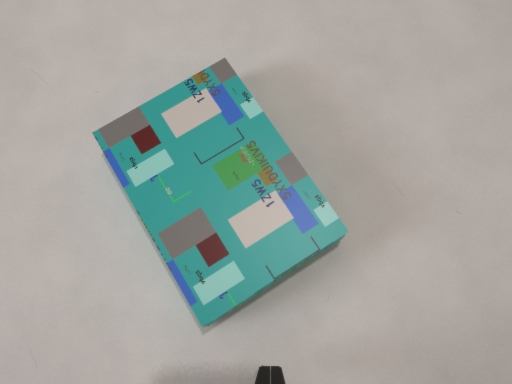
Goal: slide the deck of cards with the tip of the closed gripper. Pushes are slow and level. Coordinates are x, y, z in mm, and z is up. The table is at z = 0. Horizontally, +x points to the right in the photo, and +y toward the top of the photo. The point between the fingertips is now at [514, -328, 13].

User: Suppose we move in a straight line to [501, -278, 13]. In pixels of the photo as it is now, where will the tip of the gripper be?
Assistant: [236, 239]

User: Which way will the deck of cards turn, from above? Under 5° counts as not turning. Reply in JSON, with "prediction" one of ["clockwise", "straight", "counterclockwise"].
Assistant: {"prediction": "straight"}
